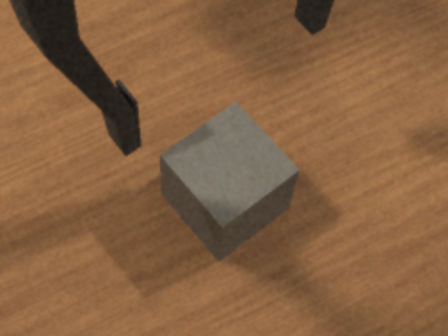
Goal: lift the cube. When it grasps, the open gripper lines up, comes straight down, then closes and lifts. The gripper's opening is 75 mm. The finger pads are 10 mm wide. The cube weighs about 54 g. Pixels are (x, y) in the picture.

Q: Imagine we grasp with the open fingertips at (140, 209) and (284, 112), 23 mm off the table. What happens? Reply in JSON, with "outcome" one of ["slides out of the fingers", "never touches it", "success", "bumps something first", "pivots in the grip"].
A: {"outcome": "success"}
